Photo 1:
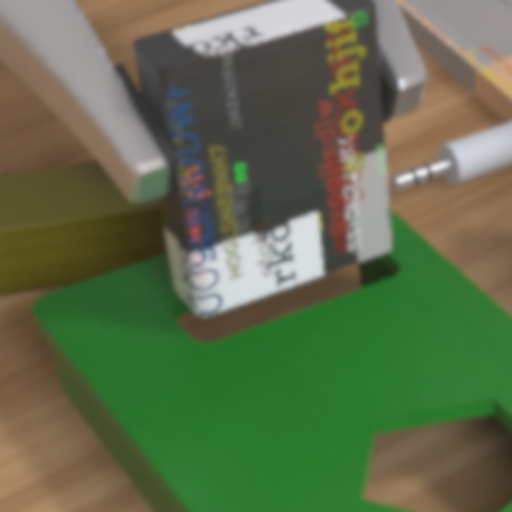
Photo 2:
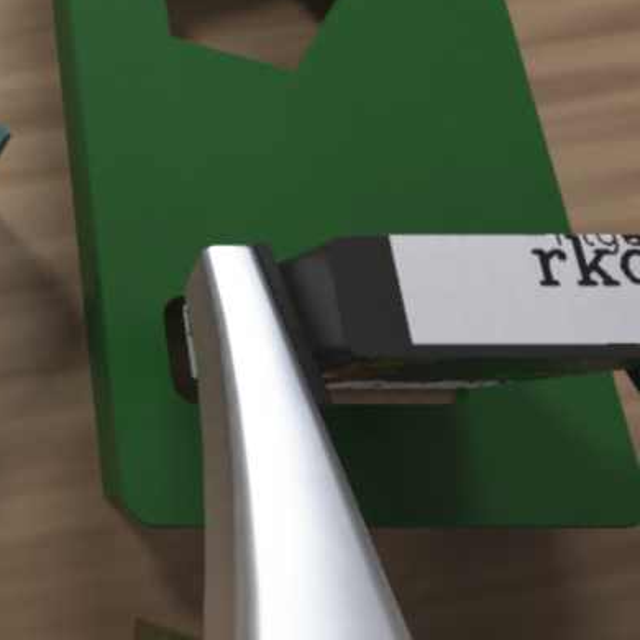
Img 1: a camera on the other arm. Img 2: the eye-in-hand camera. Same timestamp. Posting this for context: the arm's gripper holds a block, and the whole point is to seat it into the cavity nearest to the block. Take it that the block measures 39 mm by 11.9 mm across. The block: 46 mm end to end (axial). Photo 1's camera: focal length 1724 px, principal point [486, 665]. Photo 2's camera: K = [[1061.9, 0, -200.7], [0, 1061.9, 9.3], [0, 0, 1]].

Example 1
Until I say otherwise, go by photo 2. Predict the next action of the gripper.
It's lined up and straight, so slide it straight in.
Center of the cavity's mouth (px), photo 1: [286, 288]
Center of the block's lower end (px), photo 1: [285, 267]
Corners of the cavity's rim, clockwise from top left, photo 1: [163, 305], [367, 234], [407, 271], [199, 346]
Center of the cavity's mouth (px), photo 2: [315, 348]
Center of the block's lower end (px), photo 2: [328, 343]
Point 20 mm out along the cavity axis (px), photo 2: [384, 332]
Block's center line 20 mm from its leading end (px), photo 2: [402, 325]
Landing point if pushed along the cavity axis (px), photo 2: [314, 346]
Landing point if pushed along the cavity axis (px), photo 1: [287, 289]
